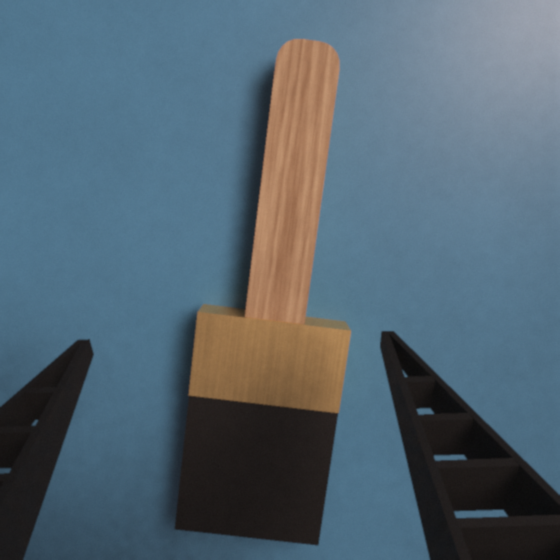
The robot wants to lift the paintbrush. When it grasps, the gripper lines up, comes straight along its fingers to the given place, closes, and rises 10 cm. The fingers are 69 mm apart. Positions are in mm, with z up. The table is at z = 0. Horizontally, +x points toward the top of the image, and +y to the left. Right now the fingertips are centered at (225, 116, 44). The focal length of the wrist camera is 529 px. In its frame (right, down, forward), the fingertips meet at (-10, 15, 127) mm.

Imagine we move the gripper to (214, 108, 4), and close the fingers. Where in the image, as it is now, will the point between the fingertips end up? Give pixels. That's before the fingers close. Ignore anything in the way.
(272, 343)

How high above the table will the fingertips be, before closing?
4 mm

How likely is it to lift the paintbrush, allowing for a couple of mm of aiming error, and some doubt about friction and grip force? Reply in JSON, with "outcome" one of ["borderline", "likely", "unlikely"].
{"outcome": "likely"}
